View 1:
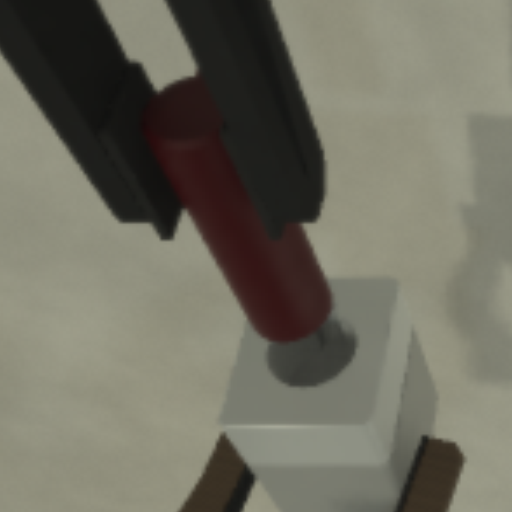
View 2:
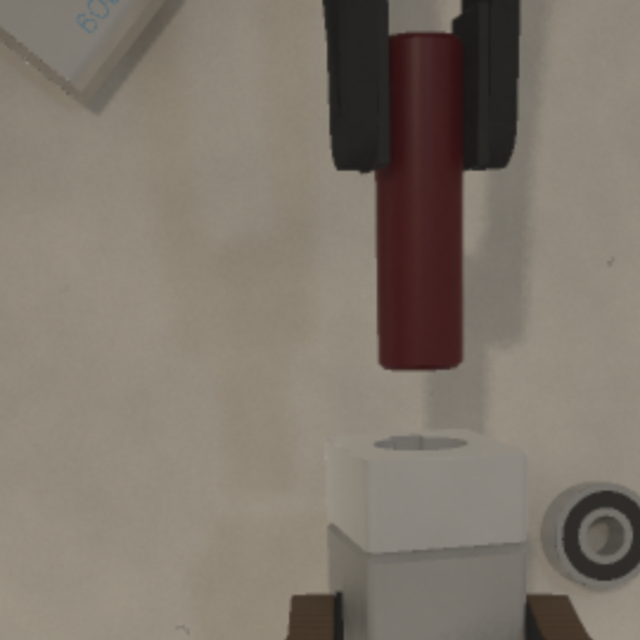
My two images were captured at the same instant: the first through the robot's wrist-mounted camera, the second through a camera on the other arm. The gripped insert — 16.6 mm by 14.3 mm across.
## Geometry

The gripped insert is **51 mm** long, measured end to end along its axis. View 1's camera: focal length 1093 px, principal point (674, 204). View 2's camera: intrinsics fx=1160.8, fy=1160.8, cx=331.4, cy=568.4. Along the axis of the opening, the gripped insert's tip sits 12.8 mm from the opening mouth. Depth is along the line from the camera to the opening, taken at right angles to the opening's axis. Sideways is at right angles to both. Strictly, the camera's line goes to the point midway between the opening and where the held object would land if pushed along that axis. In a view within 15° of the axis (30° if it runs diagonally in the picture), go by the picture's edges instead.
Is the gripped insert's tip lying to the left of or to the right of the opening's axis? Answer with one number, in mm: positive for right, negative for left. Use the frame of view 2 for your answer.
0.0
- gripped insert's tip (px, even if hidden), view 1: (292, 310)
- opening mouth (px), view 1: (311, 348)
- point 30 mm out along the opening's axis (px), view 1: (264, 252)
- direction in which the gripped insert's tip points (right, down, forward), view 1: [0.00, 0.62, 0.78]
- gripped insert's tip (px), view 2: (420, 367)
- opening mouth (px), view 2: (420, 443)
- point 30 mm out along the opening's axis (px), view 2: (419, 263)
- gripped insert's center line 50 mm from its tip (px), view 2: (418, 48)
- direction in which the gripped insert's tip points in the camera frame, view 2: [0.03, 0.97, 0.25]
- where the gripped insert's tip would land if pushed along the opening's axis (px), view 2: (420, 443)
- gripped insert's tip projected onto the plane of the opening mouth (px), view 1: (311, 348)
